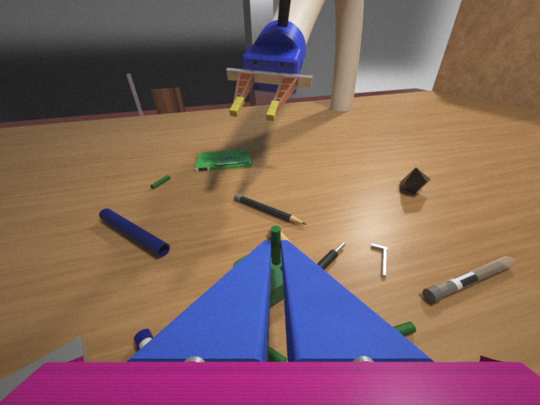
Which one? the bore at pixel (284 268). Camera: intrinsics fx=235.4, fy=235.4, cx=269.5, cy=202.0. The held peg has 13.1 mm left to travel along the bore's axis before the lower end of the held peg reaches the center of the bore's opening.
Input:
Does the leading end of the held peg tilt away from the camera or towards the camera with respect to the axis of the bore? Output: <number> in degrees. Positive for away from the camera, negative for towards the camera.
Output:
0
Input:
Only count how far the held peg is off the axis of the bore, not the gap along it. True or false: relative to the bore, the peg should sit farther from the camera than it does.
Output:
True
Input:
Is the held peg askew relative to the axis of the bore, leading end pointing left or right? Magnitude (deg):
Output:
0°
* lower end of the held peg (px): (276, 261)
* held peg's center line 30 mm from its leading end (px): (275, 232)
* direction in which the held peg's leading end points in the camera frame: [0.03, 0.83, 0.56]
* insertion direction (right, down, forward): [0.03, 0.83, 0.56]
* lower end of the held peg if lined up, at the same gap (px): (284, 257)
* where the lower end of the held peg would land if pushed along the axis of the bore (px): (276, 272)
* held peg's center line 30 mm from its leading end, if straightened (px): (275, 232)
